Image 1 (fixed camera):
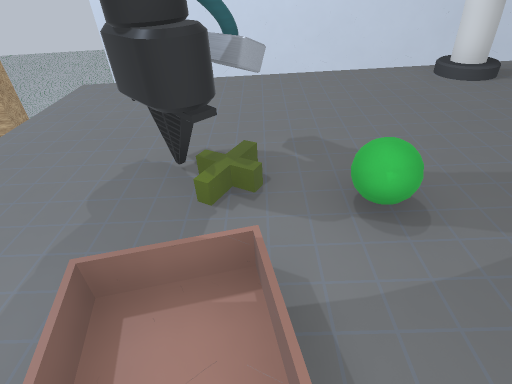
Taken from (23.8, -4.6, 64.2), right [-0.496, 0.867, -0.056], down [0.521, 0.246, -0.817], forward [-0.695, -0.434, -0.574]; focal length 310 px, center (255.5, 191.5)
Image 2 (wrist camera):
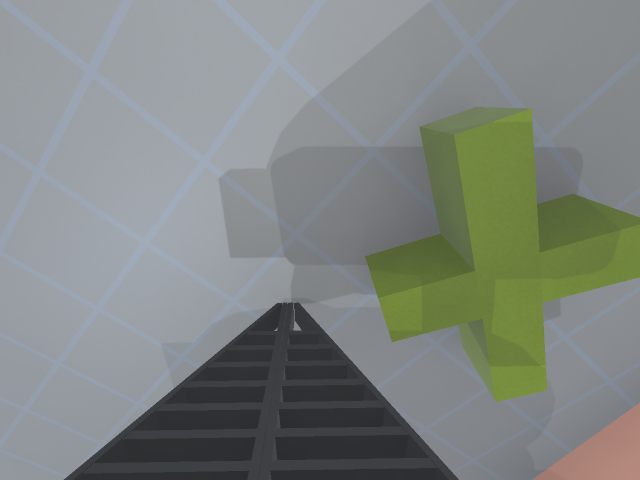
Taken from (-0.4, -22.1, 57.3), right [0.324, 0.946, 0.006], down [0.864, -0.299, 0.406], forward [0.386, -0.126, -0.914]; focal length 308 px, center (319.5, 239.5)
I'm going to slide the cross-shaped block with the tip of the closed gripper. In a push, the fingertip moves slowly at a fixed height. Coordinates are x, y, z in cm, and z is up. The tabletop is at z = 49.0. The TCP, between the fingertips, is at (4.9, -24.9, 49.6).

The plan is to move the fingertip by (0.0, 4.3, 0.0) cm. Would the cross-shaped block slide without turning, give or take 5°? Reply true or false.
true

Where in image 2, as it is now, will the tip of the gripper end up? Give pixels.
(427, 270)

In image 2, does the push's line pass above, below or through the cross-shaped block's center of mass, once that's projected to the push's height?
Through it

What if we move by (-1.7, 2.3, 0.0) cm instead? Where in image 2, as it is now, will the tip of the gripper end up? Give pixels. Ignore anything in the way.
(343, 241)

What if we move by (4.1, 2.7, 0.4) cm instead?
(407, 392)

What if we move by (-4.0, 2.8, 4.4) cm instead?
(361, 217)
